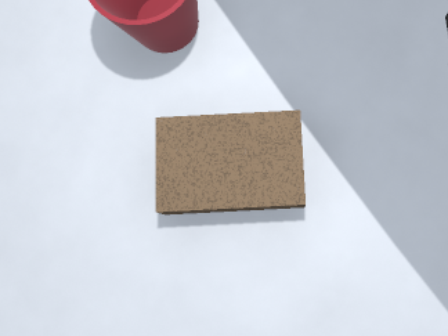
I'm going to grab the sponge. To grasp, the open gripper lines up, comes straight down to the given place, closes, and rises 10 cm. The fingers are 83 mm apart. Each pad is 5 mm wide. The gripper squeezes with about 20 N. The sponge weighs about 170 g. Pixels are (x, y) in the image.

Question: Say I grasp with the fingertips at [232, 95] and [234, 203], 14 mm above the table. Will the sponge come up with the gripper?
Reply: No.
